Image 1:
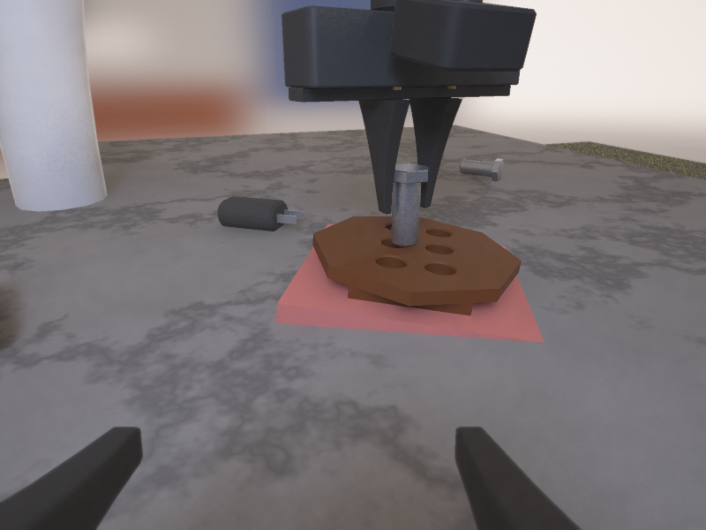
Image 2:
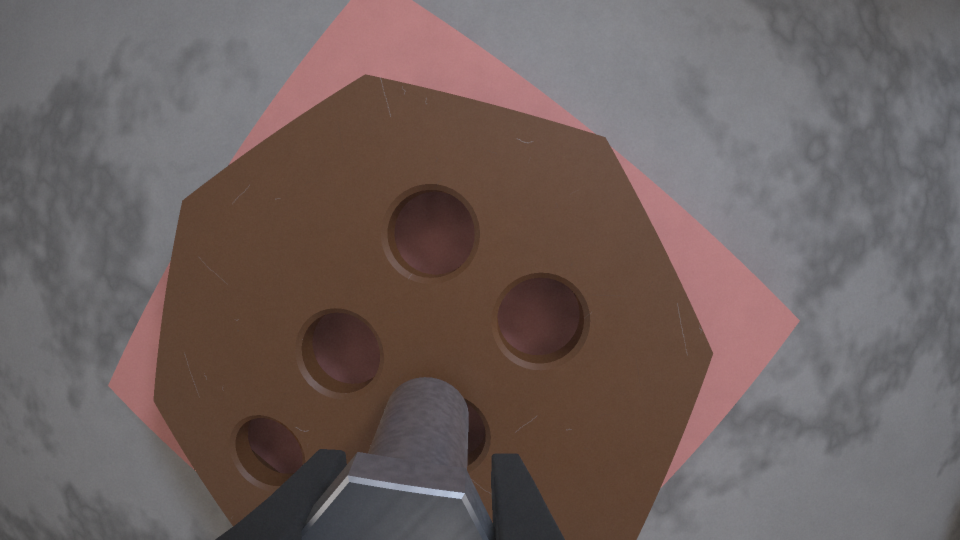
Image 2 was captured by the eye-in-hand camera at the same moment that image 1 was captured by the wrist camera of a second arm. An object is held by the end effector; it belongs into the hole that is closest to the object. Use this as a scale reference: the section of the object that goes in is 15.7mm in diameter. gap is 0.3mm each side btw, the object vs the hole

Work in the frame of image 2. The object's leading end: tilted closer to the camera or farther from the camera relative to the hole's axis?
closer

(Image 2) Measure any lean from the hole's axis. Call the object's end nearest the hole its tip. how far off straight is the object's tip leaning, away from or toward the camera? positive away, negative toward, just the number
-3°

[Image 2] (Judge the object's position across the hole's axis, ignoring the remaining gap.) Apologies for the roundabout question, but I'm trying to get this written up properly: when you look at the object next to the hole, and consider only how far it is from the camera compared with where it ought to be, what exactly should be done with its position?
Move it farther from the camera

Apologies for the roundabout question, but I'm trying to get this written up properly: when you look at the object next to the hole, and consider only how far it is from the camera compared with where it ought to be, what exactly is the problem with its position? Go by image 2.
It's too close to the camera

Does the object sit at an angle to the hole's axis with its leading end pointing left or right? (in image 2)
left

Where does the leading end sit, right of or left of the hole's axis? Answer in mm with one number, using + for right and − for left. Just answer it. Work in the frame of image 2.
-4.5
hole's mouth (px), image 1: (394, 242)
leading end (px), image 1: (404, 244)
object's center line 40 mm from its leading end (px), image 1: (407, 175)
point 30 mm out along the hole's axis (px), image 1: (401, 192)
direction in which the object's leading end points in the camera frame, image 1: [0.00, 0.93, 0.37]
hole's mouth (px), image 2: (443, 437)
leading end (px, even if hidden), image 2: (427, 411)
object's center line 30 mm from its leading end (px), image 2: (410, 497)
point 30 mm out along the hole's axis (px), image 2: (420, 516)
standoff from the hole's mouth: 0.7 mm
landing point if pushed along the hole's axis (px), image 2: (428, 410)
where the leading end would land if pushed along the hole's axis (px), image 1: (404, 245)

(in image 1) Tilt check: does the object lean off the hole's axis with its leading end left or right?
right

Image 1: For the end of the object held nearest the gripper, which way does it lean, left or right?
left
